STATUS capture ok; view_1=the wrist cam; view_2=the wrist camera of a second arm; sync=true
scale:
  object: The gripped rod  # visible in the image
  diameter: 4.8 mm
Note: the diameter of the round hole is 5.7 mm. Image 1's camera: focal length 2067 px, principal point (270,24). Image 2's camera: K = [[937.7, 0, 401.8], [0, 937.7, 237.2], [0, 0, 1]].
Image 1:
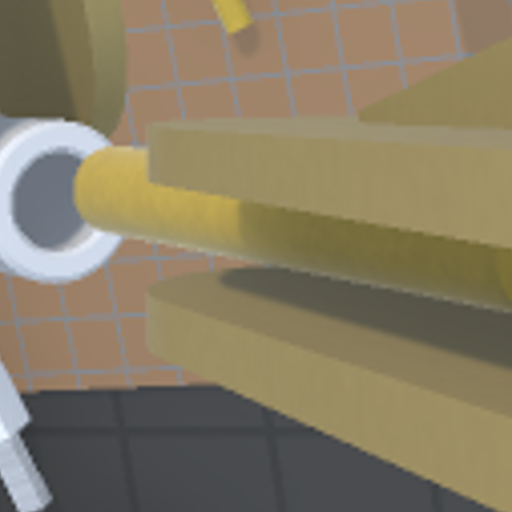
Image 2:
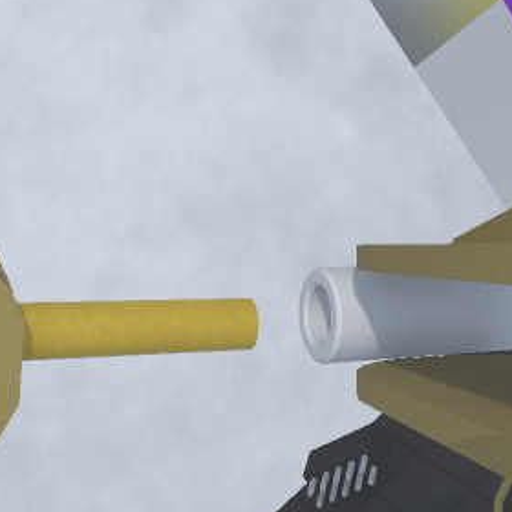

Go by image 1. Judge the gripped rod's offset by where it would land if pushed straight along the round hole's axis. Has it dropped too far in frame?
No

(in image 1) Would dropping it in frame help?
Yes
